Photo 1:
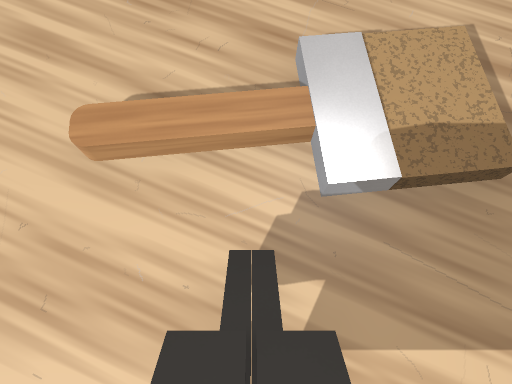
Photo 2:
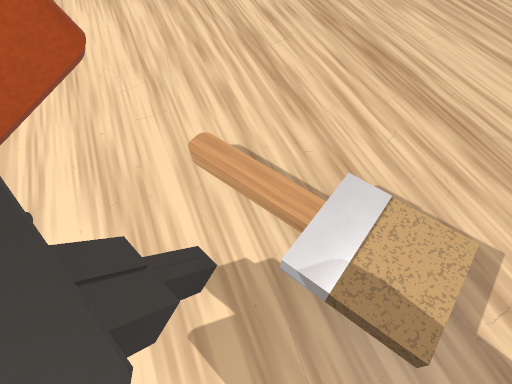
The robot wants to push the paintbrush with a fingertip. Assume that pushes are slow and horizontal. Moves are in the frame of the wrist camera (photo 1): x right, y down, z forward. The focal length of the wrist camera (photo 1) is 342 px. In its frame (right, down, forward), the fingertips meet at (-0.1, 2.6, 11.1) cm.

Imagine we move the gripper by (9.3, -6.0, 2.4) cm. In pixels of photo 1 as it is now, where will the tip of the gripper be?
(489, 105)

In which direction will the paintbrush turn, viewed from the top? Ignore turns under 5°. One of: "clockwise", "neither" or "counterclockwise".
counterclockwise
